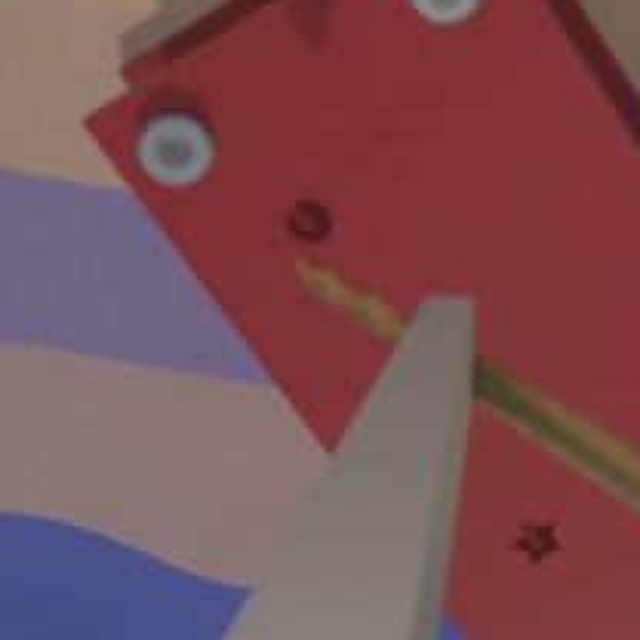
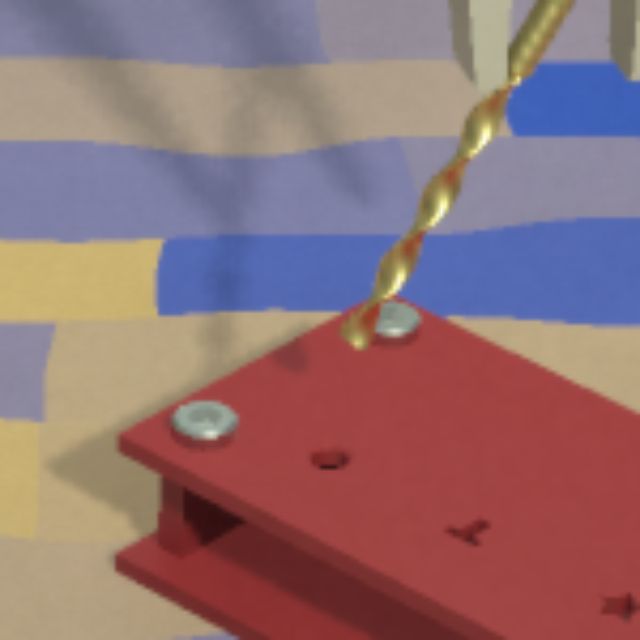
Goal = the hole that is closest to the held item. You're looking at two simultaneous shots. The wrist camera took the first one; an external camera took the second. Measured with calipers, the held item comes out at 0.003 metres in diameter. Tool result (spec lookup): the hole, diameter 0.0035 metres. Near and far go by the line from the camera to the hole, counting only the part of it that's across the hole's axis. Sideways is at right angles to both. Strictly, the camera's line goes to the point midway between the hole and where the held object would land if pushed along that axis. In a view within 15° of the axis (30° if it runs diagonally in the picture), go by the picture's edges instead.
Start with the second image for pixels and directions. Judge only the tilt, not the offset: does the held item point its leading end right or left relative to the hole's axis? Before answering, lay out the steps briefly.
Leading end at (351, 341)
30 mm back along its center line: (520, 60)
If it were straight, that would be at (366, 48)
The difference has a component of 156.3 px right
At about 11.38 px/mm, that's 156.3 / 11.38 = 13.7 mm
Its rear end leans asin(13.7 / 30) = 27° that way, so its leading end points left
Answer: left
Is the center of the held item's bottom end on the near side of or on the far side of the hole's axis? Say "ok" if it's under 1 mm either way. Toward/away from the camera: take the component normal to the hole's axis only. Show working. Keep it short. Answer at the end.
The second image: leading end at (351, 341), hole at (329, 456)
The first image: leading end at (311, 267), hole at (308, 221)
Let g be the gap along the axis, d the offset away from the second image's camera, and s the offset to the right in the second image
s ≈ 1.5 mm
In the second image it looks 10.5 mm out along the axis: 0.84 g + 0.55 d = 10.5
In the first image it looks 3.2 mm out along the axis: 0.39 g - 0.92 d - 0.06 s = 3.2
Solving: g = 11.6 mm, d = 1.3 mm
Answer: far side
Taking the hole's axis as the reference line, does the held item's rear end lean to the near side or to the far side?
far side
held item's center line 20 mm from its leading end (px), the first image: (427, 342)
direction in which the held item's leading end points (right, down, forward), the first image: [-0.51, -0.21, 0.84]
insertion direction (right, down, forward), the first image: [0.00, -0.34, 0.94]
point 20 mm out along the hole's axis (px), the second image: (338, 268)
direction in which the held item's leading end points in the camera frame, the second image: [-0.52, 0.85, 0.10]
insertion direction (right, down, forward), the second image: [-0.11, 0.89, 0.45]
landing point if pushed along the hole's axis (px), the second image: (346, 449)
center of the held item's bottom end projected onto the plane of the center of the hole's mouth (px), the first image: (330, 211)
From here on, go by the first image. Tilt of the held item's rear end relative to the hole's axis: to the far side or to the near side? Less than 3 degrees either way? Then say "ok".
near side
